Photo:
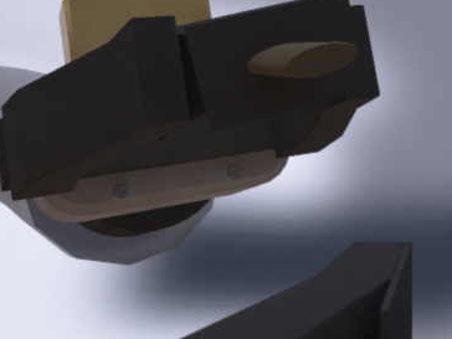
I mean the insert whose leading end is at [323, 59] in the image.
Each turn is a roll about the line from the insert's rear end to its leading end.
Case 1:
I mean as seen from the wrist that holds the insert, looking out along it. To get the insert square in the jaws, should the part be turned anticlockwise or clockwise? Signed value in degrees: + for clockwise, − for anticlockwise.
-9
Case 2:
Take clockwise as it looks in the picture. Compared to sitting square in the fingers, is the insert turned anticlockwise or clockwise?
anticlockwise
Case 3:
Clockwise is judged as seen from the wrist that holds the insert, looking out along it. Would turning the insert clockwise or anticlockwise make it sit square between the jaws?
anticlockwise
